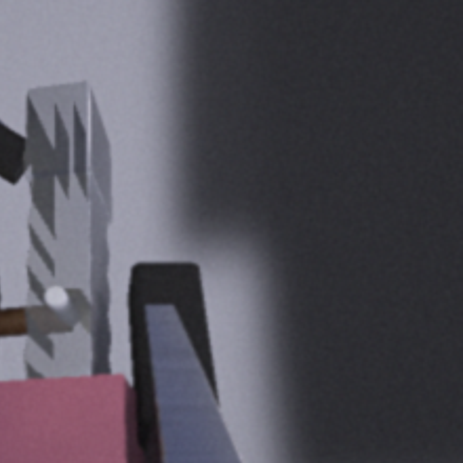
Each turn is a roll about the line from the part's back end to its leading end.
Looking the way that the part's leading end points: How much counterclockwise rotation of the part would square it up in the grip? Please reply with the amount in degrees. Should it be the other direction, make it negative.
-14
